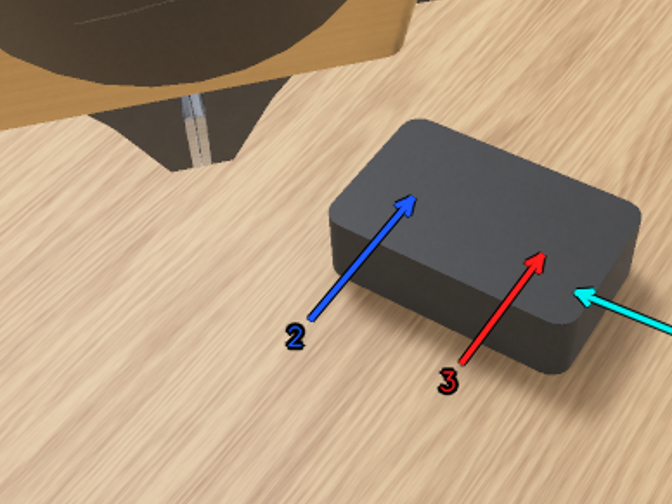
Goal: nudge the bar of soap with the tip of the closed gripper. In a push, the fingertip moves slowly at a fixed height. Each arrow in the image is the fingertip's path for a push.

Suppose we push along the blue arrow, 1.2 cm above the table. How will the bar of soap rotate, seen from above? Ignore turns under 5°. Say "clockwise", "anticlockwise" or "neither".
clockwise
